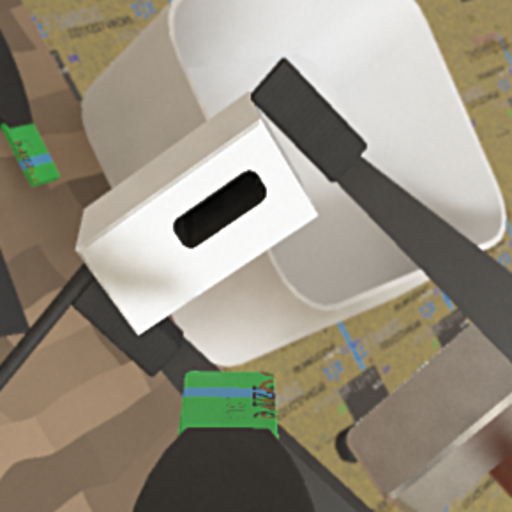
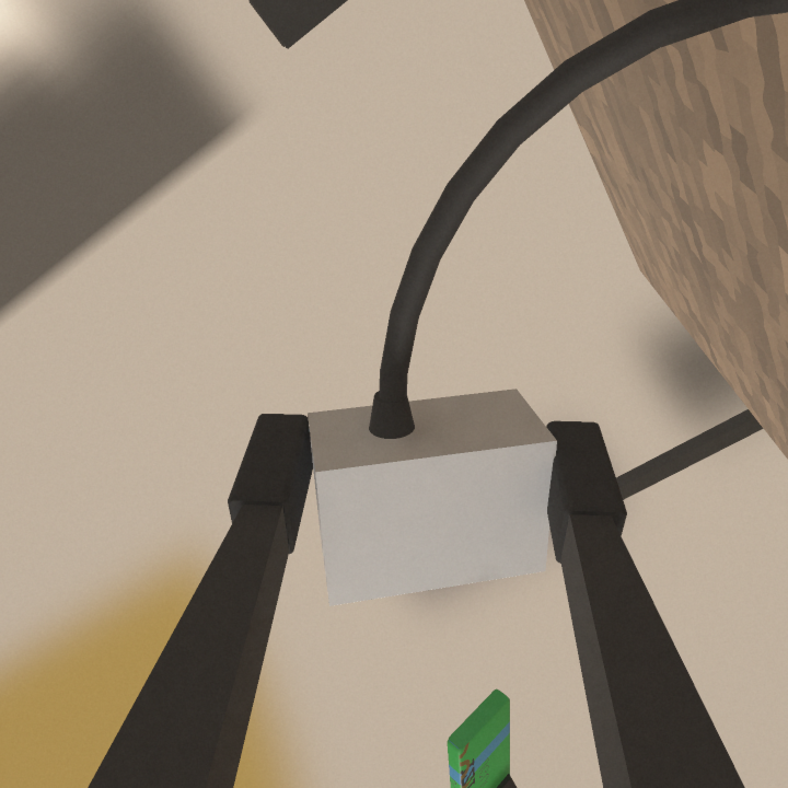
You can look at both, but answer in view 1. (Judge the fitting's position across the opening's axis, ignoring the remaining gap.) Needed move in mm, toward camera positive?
21.1 mm
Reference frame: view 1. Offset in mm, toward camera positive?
-21.1 mm
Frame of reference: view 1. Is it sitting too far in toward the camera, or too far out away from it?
Too far out away from it
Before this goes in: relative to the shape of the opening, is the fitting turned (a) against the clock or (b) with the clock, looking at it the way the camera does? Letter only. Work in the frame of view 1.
b
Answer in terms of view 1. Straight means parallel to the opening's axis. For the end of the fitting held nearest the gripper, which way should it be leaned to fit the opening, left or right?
right
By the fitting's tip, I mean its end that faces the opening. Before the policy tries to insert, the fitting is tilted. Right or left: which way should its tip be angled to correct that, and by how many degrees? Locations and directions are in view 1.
Left, 3.9 degrees
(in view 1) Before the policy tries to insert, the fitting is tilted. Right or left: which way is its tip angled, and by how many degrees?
Right, 3.9 degrees
